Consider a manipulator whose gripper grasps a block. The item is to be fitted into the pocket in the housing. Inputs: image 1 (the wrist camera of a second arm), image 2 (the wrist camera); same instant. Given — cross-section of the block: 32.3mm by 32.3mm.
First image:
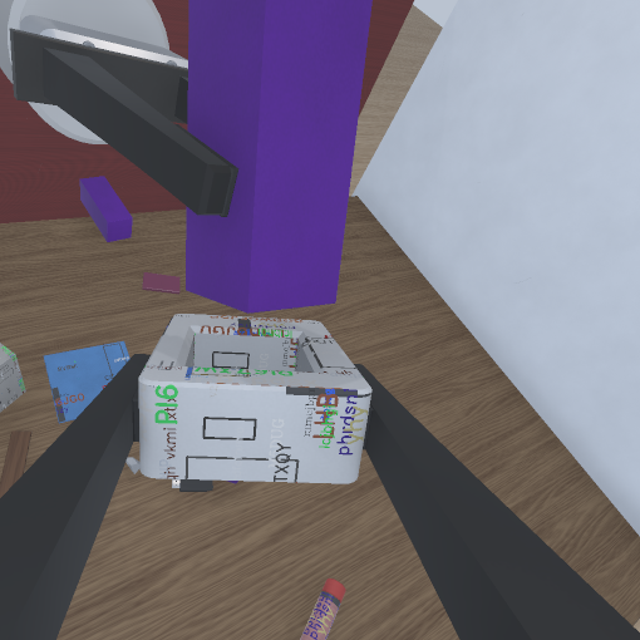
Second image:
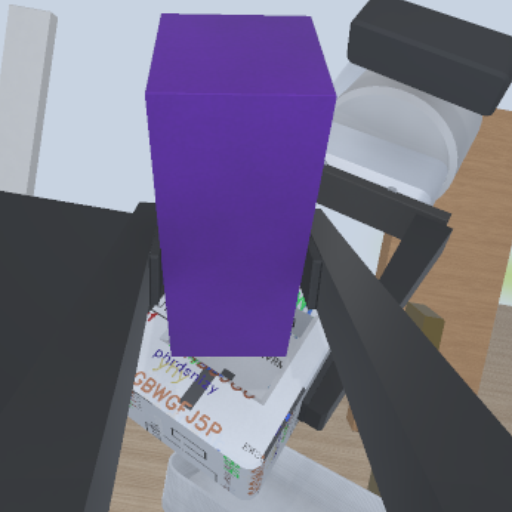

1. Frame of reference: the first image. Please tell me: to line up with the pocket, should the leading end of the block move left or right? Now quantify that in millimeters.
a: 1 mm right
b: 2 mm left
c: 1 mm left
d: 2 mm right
b

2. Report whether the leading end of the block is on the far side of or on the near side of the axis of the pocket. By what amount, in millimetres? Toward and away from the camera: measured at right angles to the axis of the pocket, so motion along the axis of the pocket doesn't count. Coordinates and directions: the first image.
6 mm to the far side

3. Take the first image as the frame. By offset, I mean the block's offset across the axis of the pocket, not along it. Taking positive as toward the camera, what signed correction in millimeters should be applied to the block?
+6 mm

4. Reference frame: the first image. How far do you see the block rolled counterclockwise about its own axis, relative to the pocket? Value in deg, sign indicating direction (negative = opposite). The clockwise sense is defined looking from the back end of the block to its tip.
34.5

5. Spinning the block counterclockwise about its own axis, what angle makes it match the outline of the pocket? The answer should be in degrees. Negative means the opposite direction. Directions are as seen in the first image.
-34.5
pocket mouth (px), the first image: [248, 346]
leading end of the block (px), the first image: [259, 296]
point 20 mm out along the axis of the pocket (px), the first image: [253, 279]
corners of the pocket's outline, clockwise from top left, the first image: [194, 327], [298, 332], [317, 369], [183, 363]
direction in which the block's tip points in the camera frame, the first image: [-0.06, 0.95, 0.30]
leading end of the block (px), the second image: [228, 308]
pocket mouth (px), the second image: [242, 325]
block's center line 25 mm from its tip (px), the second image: [230, 254]
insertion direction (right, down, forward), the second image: [-0.02, 0.74, 0.67]
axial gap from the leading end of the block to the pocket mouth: 14 mm
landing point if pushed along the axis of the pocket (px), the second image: [227, 334]
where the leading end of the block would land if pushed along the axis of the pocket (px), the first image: [255, 340]
